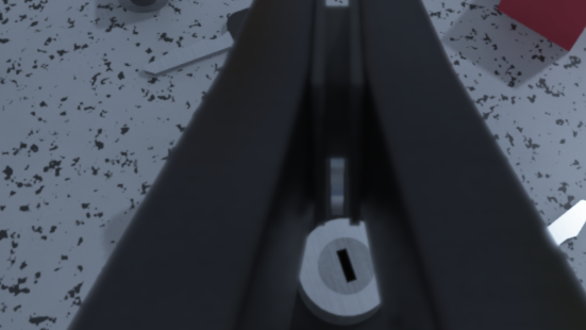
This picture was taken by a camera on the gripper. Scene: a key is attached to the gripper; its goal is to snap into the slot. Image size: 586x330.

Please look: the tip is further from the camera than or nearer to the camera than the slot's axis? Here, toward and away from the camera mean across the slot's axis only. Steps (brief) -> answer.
Tip at (337, 209), slot at (346, 265)
Gap along the axis ≈ 38.1 mm
Pushed straight in, it lands at (325, 267)
Its miss has a component of 7.9 px nearer to the camera
Scale that way ≈ 4.29 px/mm
Offset = 7.9 / 4.29 = 1.8 mm
Final answer: nearer
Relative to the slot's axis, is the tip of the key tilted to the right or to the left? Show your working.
Tip at (337, 209)
50 mm back along its center line: (337, 46)
If it were straight, that would be at (365, 69)
The difference has a component of 33.8 px to the left
At about 7.69 px/mm, that's 33.8 / 7.69 = 4.4 mm
Its rear end leans asin(4.4 / 50) = 5° that way, so its tip points to the right
Final answer: right
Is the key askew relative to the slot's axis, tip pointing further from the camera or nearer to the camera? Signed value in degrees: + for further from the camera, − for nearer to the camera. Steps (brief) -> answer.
Tip at (337, 209)
50 mm back along its center line: (337, 46)
If it were straight, that would be at (365, 69)
The difference has a component of 16.9 px further from the camera
At about 6.48 px/mm, that's 16.9 / 6.48 = 2.6 mm
Its rear end leans asin(2.6 / 50) = 3° that way, so its tip points nearer to the camera
Final answer: -3
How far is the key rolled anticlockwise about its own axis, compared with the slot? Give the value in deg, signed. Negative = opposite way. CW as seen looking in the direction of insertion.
-19
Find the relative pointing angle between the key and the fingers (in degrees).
68
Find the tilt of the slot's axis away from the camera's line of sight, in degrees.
17
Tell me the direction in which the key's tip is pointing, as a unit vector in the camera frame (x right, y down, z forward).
[0.00, 0.61, 0.80]
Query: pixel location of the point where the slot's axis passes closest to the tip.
(363, 206)
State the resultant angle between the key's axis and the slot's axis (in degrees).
6
